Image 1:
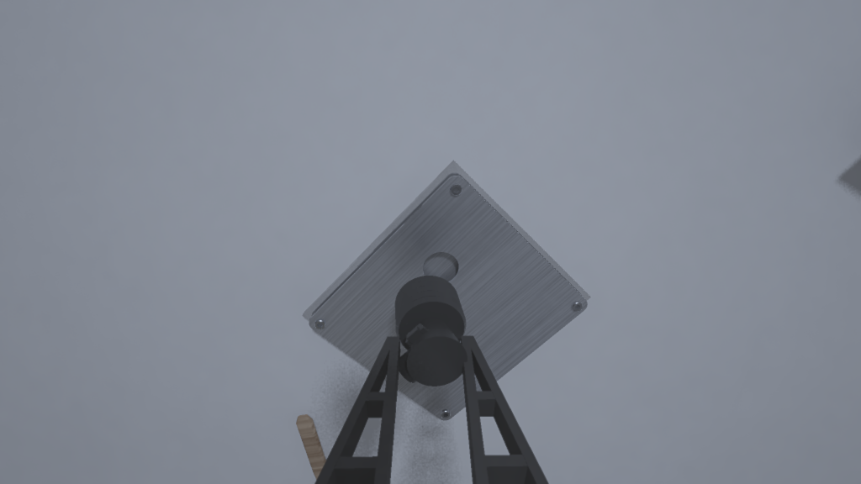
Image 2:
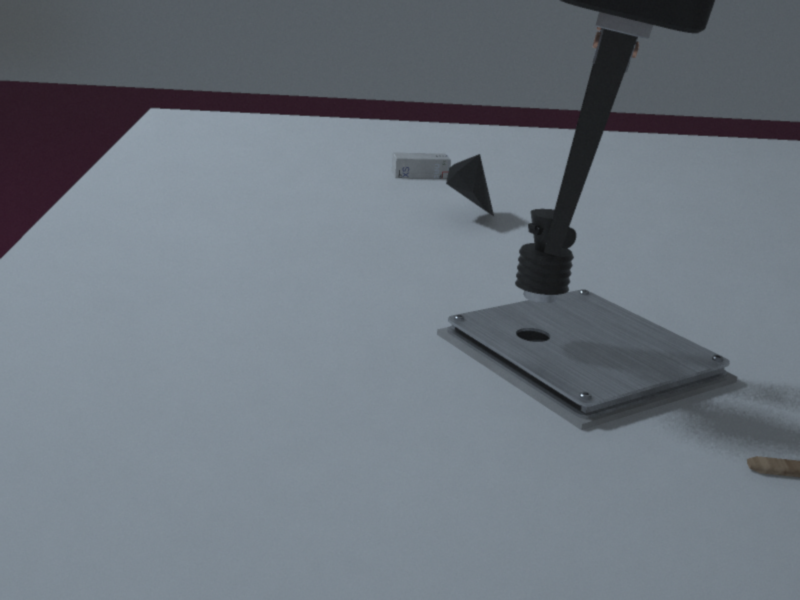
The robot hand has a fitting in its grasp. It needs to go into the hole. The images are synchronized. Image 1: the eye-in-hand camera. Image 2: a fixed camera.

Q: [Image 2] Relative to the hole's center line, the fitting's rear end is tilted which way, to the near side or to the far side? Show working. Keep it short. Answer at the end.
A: If it were straight, the fitting would be seen about 69° from end-on
It's seen about 72° from end-on
Its rear end leans 72 - 69 = 3° to the far side, so its tip points to the near side
So: Far side

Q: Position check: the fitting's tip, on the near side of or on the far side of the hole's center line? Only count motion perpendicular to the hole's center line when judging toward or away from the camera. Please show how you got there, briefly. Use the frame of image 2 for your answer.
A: Image 2: tip at [540, 297], hole at [533, 334]
Image 1: tip at [425, 296], hole at [440, 268]
Let g be the gap along the axis, d the offset away from image 2's camera, and s the offset to the right in image 2
s ≈ 1.2 mm
In image 2 it looks 18.8 mm out along the axis: 0.92 g + 0.4 d = 18.8
In image 1 it looks -8.5 mm across the axis (right is positive): 0.99 d - 0.12 s = -8.5
Solving: g = 24.1 mm, d = -8.4 mm
So: Near side
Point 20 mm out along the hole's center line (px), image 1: [444, 288]
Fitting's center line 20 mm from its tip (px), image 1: [430, 323]
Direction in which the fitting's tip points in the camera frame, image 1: [-0.11, -0.37, 0.92]
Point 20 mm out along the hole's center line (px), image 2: [537, 298]
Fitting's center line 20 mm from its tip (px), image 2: [545, 259]
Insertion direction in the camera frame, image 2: [-0.06, 0.93, 0.37]
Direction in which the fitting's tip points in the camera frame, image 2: [-0.07, 0.94, 0.33]
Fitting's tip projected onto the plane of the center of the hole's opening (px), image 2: [534, 341]
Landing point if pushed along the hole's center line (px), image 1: [423, 272]

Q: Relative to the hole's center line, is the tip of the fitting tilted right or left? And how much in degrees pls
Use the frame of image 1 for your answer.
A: Left, 3°

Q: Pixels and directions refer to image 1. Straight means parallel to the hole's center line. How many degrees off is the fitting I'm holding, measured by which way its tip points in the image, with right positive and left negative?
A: -3°
